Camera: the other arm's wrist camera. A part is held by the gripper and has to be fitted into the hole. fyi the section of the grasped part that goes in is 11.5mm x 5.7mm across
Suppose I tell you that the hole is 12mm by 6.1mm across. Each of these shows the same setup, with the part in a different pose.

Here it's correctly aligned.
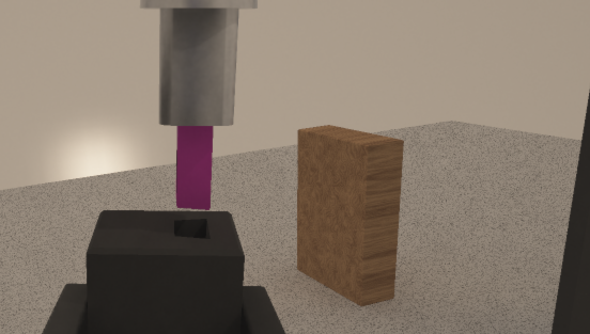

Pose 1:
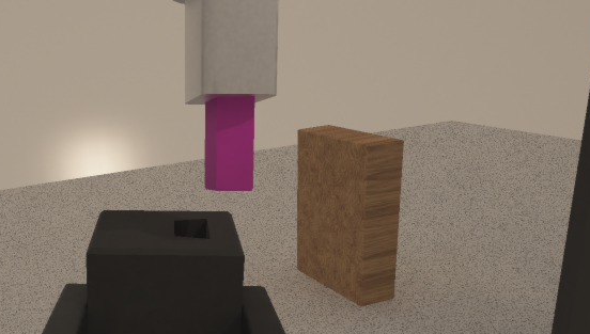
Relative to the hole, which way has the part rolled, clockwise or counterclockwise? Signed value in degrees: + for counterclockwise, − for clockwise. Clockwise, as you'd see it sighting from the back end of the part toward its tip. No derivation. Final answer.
9
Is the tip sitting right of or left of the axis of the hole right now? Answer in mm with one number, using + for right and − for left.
5.9
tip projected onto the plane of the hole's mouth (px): (224, 239)
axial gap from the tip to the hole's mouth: 8.6 mm

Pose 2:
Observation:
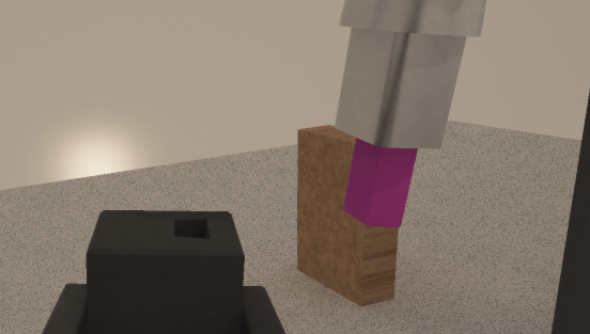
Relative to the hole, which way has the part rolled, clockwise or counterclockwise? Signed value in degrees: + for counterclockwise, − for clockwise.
13
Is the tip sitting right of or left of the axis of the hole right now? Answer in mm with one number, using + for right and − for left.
31.0
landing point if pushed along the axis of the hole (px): (367, 227)
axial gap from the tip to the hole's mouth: 1.8 mm

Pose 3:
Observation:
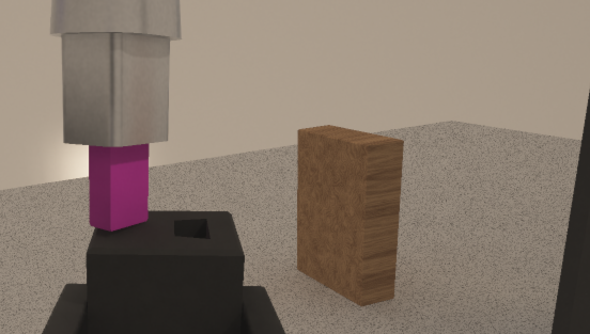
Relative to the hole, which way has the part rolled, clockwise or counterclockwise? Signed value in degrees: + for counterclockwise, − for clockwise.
-32
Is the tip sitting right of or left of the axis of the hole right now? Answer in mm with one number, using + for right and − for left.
-13.3
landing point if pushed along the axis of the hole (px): (117, 227)
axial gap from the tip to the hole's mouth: 0.6 mm
